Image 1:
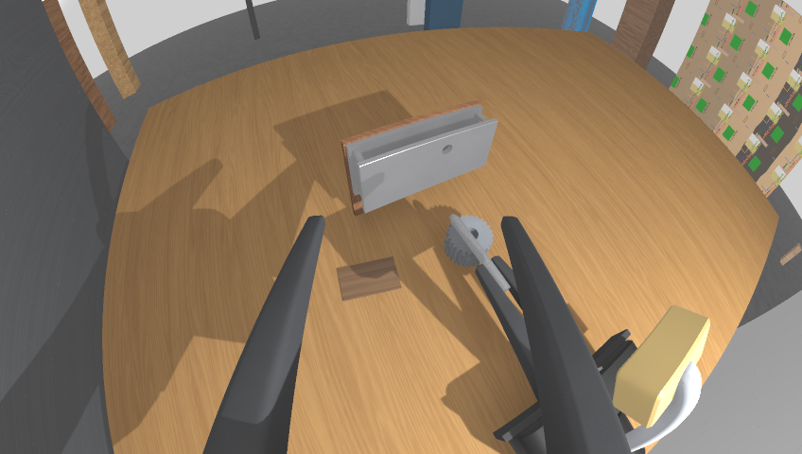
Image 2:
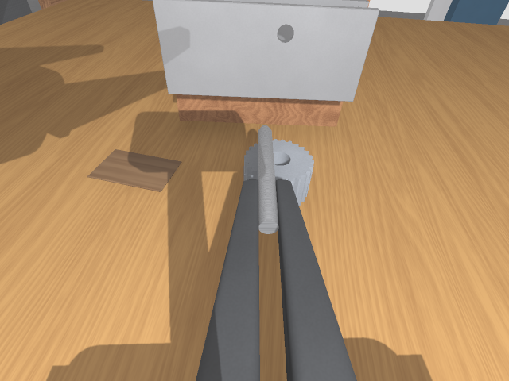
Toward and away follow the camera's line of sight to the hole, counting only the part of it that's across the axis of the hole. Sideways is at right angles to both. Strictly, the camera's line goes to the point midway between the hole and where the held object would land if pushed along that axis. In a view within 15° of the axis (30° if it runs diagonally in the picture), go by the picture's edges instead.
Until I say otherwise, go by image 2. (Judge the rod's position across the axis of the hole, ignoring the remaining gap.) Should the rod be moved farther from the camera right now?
No
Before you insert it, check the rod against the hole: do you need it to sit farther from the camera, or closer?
Closer
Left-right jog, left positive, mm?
-18.4 mm
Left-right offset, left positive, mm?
18.4 mm
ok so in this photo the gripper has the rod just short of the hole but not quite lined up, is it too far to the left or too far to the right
too far to the left
